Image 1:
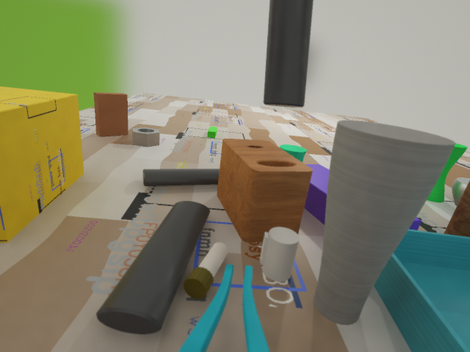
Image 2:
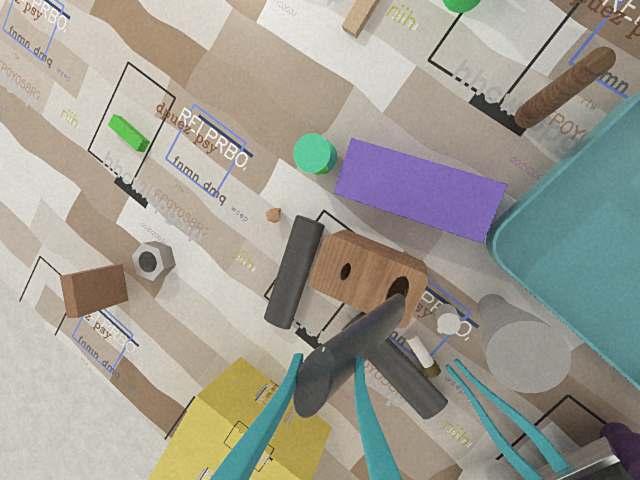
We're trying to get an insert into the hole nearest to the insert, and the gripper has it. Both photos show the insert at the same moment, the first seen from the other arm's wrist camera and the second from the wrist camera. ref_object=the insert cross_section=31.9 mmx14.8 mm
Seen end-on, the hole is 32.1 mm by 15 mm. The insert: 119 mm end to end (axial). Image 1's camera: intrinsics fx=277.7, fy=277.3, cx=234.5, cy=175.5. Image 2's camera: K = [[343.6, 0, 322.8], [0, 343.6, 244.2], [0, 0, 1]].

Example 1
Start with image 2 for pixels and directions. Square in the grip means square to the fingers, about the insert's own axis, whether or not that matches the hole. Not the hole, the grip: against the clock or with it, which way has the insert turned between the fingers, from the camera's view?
with
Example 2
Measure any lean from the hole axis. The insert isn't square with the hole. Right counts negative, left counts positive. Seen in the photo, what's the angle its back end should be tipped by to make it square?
-12°
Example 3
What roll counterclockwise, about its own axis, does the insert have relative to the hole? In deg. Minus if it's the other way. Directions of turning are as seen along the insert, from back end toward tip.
0
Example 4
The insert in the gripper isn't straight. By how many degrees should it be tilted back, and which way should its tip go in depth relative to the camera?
2°, tip toward the camera
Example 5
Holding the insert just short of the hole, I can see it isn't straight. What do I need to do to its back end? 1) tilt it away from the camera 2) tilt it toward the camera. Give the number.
1
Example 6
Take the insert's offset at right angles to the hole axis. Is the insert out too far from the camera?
Yes
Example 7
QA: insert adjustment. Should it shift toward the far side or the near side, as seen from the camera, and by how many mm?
Near side, 2 mm
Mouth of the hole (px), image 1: [276, 163]
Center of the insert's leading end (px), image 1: [284, 106]
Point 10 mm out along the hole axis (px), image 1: [278, 150]
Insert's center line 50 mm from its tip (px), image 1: [289, 31]
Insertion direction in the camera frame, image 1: [-0.12, 0.93, 0.35]
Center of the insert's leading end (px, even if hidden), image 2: [392, 313]
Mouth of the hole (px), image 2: [397, 294]
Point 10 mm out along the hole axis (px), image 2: [396, 297]
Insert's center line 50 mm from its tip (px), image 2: [369, 334]
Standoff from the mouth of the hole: 43 mm
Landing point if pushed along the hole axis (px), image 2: [396, 297]
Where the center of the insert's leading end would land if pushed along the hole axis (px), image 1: [274, 163]
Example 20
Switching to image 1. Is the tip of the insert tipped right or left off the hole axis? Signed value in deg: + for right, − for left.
+6
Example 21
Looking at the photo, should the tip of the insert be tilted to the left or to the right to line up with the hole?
To the left.
